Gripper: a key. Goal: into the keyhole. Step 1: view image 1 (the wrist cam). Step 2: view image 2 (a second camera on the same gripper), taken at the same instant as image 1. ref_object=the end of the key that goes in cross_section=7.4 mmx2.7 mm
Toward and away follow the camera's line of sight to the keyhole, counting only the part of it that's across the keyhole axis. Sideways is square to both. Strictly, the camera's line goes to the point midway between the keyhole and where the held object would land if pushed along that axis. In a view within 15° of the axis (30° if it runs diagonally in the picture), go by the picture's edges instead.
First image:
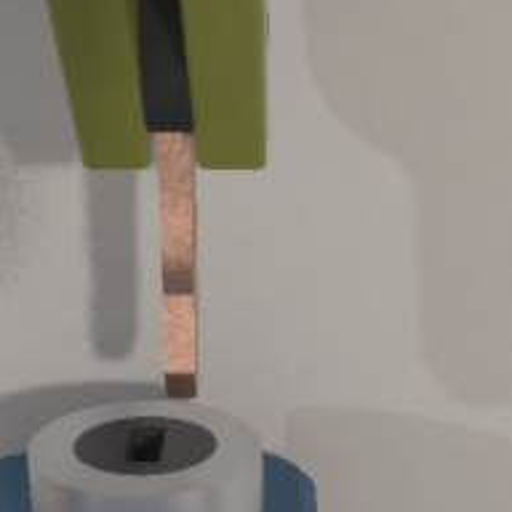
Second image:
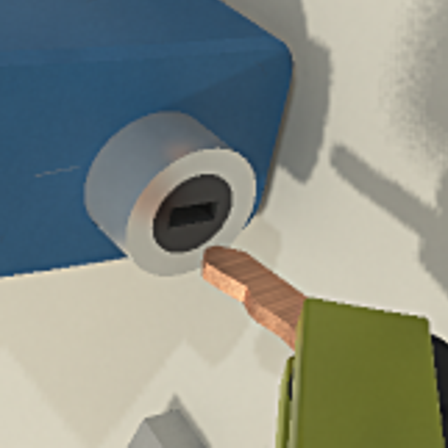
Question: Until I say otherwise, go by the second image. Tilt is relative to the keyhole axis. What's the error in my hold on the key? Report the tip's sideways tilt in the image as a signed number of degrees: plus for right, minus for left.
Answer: -3°
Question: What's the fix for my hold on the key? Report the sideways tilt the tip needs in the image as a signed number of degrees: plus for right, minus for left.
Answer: 3°
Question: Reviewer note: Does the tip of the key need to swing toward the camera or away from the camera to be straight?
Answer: The tip needs to swing 4° away from the camera.
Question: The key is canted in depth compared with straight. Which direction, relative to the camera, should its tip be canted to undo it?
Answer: Away from the camera
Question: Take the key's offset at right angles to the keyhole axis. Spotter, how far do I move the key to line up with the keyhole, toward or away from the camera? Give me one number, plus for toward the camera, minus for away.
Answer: +2.4 mm
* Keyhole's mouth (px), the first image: (145, 445)
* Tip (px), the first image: (182, 393)
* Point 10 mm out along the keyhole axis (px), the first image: (140, 344)
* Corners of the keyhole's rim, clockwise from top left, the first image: (131, 427), (166, 427), (159, 463), (122, 463)
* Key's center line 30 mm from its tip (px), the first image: (174, 50)
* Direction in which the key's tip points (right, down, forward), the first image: [-0.01, 0.92, 0.40]
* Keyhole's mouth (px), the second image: (193, 214)
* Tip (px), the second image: (209, 254)
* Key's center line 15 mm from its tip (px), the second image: (284, 311)
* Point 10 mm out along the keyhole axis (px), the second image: (235, 251)
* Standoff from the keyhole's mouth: 5.2 mm
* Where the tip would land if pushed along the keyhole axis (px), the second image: (187, 235)
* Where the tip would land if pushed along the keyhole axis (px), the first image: (184, 445)
